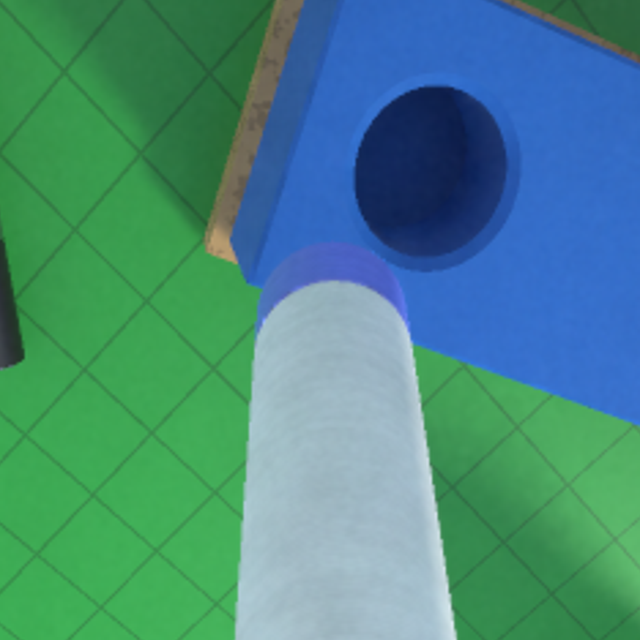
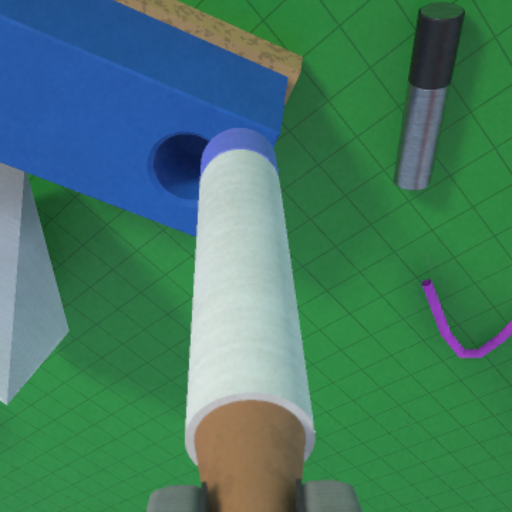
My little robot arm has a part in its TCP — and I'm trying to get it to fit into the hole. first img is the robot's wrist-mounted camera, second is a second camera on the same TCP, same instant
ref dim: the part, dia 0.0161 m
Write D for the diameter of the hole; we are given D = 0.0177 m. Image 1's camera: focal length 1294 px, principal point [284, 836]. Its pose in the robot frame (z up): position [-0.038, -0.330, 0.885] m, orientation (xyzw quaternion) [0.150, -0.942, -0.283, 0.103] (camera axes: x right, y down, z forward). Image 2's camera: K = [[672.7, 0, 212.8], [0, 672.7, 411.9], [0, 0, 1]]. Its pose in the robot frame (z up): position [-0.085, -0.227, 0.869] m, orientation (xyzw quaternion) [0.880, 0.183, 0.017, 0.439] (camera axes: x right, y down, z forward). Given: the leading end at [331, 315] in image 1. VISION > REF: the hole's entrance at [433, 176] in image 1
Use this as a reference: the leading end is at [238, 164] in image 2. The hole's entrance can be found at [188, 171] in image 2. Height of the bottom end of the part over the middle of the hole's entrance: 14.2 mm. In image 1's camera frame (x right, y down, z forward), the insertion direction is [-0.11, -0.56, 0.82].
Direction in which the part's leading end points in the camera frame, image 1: [0.01, -0.68, 0.73]
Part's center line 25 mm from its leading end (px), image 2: [240, 220]
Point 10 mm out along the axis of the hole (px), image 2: [181, 195]
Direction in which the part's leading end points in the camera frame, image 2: [0.01, -0.68, 0.73]
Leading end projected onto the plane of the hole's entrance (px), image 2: [245, 129]
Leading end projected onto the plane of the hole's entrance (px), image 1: [314, 287]
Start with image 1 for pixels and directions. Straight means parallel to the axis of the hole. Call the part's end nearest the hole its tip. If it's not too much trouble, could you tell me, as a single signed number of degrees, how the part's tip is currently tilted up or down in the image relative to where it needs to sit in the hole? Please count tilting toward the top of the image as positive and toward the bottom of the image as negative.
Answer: +9°
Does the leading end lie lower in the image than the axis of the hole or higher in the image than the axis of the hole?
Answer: Lower
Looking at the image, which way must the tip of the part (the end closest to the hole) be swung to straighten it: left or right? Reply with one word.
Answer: left
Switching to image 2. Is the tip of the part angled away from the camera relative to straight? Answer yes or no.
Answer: yes
